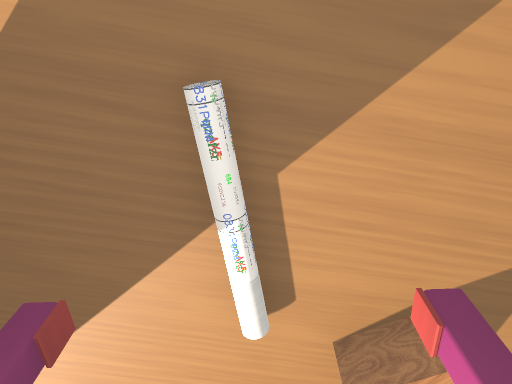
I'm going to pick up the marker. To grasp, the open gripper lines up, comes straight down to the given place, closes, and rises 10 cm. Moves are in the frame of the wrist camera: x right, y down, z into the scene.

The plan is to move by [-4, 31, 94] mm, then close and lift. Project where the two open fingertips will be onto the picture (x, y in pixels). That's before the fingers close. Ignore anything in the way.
[150, 310] and [331, 304]

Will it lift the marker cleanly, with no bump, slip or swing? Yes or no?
Yes

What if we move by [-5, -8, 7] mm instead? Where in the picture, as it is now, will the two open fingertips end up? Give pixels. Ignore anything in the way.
[66, 280] and [385, 269]

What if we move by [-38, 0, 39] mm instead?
[29, 281] and [277, 273]
